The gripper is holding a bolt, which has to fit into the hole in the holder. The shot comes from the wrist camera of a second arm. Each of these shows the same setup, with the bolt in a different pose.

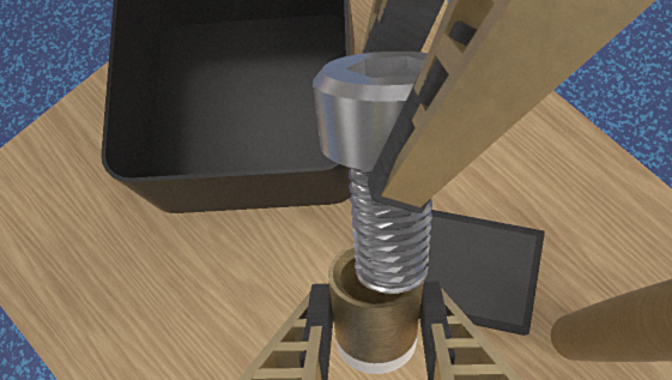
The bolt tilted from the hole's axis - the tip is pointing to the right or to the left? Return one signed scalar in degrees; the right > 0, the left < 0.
2
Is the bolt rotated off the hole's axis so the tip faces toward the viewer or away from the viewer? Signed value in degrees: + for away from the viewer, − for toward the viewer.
-7
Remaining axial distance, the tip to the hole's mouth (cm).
0.30 cm

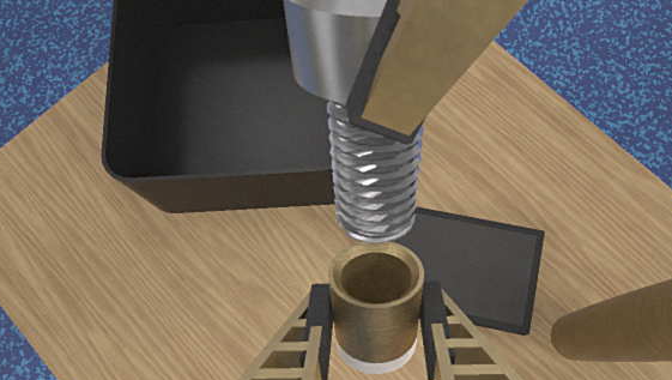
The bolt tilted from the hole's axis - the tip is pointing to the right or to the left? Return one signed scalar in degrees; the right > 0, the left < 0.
0
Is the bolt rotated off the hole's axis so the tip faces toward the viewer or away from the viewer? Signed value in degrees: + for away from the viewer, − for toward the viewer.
1
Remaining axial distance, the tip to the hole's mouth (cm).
1.86 cm

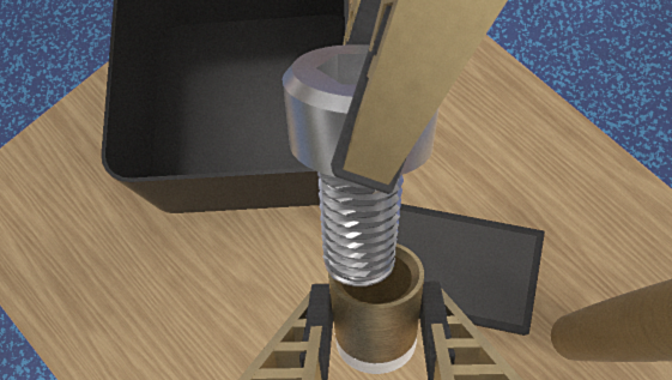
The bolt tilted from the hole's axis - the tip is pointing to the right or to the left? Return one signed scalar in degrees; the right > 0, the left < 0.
-3
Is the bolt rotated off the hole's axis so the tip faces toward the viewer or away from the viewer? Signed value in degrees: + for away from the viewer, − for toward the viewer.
-1
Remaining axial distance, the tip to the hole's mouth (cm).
0.31 cm

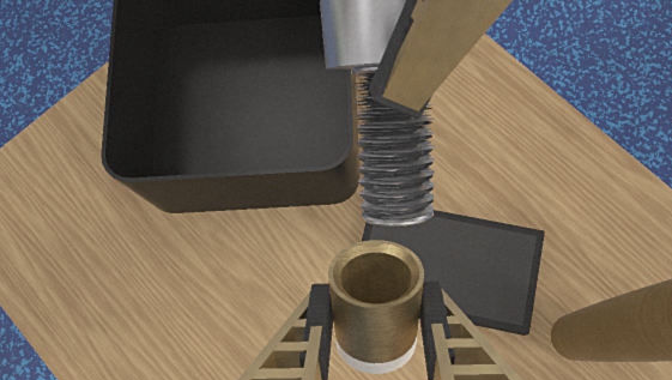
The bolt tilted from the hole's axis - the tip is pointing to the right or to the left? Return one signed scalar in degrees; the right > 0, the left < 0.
4
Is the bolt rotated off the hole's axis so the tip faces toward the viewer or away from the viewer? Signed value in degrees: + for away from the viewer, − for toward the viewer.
-21
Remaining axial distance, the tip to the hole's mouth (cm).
1.44 cm

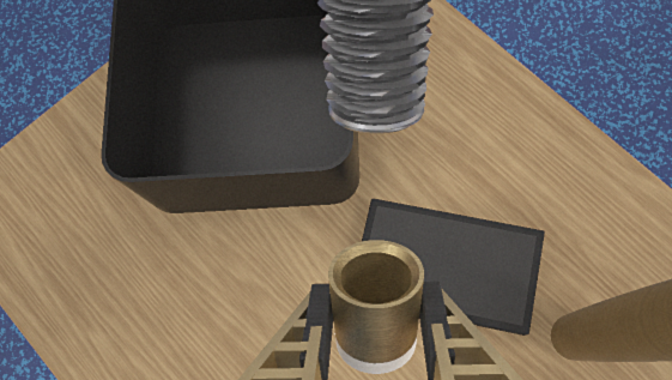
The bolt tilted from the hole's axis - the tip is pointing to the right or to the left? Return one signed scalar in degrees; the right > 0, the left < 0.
0
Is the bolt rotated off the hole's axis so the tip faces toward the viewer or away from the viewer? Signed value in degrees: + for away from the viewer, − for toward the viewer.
0
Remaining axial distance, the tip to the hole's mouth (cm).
4.59 cm

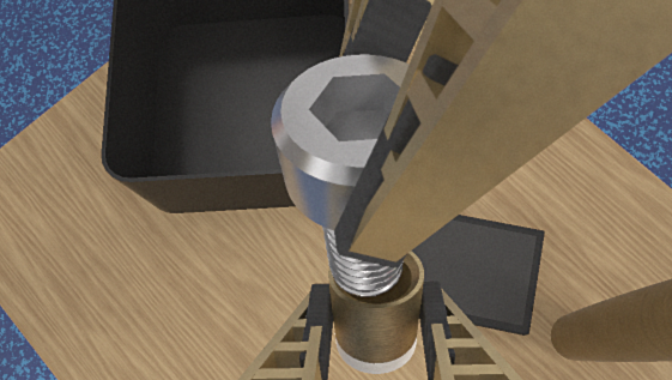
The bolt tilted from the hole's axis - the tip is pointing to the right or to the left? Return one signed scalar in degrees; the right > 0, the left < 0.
0
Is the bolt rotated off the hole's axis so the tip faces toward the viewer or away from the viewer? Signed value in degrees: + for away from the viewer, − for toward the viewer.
15
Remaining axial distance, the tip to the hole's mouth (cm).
0.49 cm

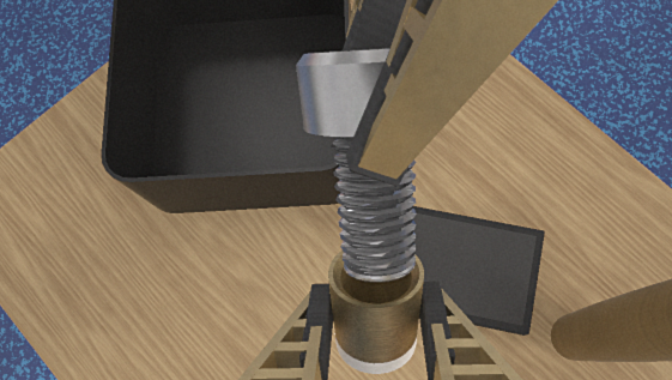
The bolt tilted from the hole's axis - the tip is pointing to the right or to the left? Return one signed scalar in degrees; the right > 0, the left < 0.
3
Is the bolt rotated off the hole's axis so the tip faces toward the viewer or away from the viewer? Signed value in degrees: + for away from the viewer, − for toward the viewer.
-18
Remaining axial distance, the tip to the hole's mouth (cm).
0.50 cm

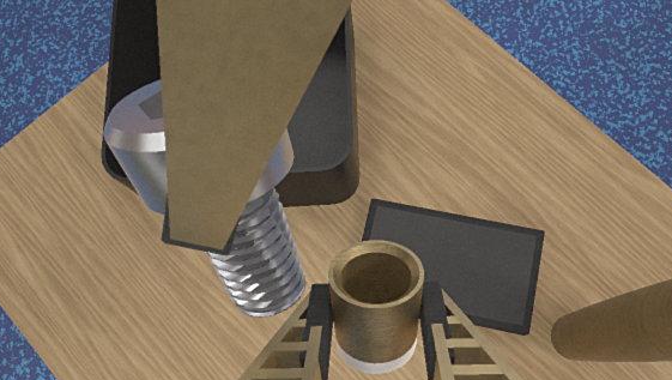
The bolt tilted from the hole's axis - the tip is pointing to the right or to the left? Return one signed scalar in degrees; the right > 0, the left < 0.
6
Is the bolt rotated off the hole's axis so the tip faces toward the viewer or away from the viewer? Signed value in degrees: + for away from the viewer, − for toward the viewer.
-2
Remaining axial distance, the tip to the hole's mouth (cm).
0.24 cm
